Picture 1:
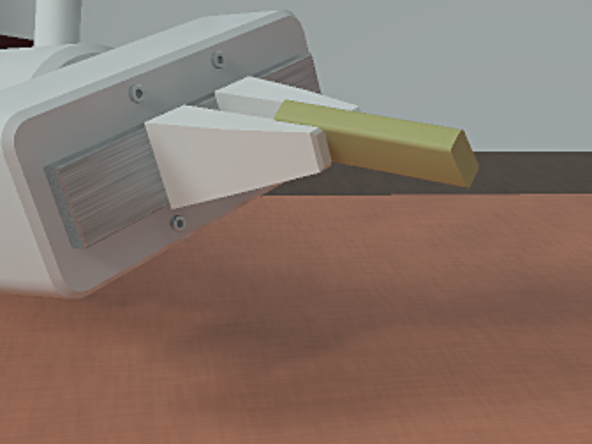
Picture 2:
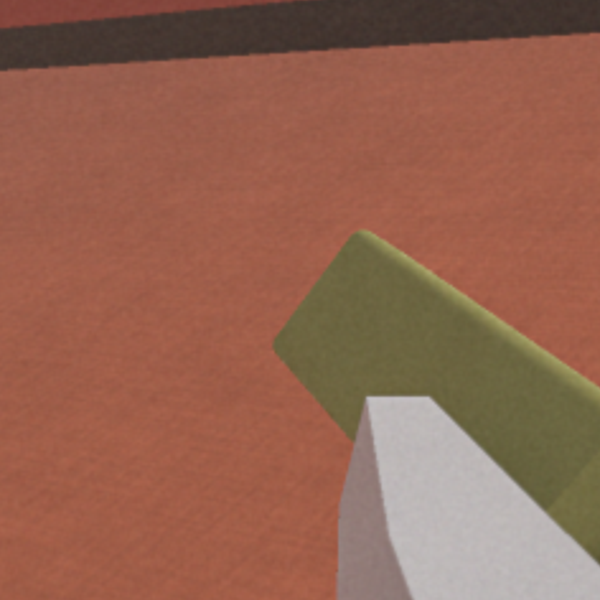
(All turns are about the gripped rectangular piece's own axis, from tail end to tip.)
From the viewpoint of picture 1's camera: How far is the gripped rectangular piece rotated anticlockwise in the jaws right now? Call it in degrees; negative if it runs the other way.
30
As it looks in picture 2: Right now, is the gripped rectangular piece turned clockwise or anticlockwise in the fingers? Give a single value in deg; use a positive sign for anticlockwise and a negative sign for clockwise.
-30
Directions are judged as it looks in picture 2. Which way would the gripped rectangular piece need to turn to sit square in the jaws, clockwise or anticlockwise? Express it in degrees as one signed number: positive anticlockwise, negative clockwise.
30
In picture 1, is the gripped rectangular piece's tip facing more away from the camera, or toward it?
toward
